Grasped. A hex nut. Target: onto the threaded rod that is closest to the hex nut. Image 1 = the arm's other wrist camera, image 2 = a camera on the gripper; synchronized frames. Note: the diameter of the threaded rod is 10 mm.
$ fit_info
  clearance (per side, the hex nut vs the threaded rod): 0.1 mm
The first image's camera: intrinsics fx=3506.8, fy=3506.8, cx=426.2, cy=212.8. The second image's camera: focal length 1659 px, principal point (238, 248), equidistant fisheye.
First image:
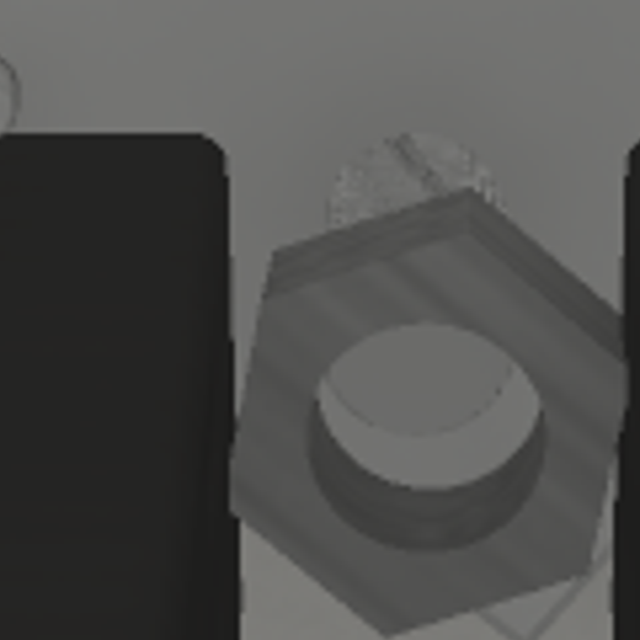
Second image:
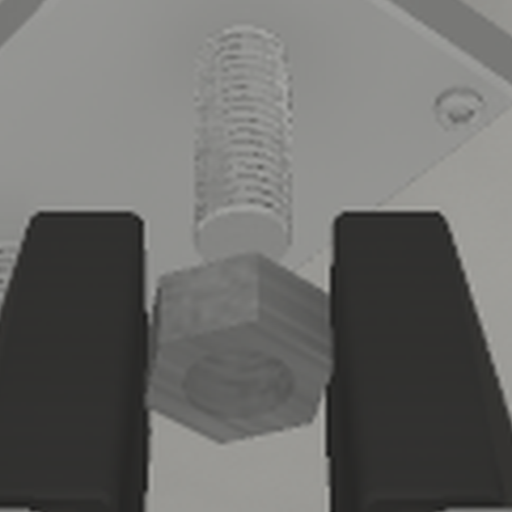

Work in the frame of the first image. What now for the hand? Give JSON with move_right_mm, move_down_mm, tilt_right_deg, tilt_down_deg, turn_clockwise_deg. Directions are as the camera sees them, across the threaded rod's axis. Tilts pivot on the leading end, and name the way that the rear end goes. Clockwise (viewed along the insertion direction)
{"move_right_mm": -0.6, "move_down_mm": 0.4, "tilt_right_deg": 1, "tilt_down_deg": -2, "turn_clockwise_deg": 0}
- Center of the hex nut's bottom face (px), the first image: (430, 380)
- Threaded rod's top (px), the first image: (417, 340)
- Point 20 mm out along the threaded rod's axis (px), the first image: (417, 459)
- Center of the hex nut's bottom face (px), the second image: (236, 314)
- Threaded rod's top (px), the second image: (242, 242)
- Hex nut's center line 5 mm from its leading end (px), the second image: (237, 355)
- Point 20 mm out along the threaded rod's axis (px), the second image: (242, 408)
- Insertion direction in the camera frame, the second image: [0.00, -0.75, 0.66]
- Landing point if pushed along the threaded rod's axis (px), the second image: (236, 245)
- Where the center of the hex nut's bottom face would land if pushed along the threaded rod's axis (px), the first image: (429, 332)
